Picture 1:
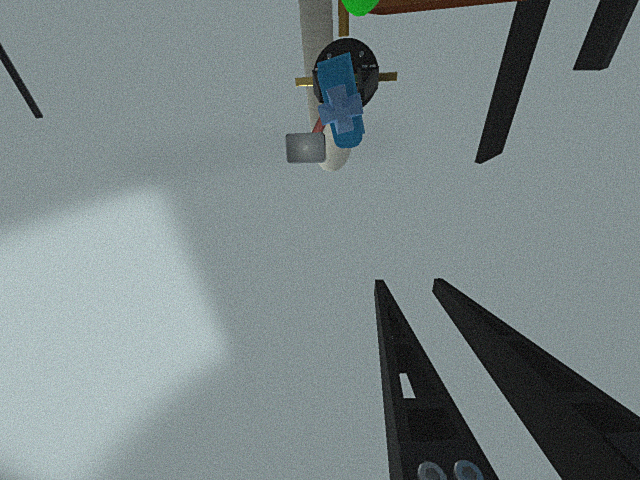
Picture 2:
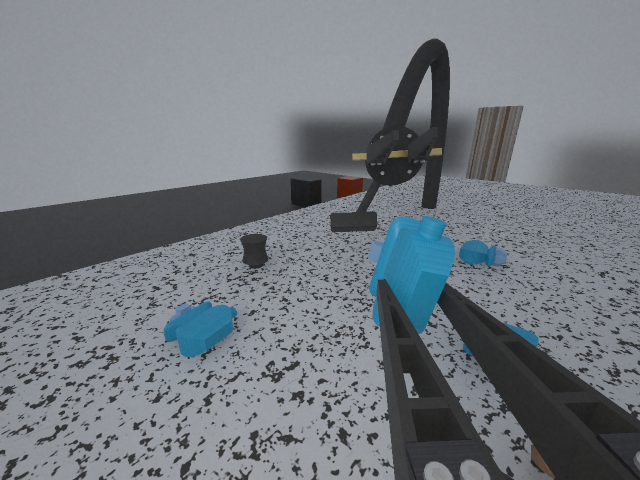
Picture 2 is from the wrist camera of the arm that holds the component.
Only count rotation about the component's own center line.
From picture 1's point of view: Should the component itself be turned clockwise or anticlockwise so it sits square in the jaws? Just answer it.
clockwise
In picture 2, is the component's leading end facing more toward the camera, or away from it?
away
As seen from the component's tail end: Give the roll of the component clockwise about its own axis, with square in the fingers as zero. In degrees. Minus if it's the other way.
13
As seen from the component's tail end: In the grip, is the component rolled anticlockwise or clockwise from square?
clockwise
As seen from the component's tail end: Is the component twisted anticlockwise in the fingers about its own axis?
no
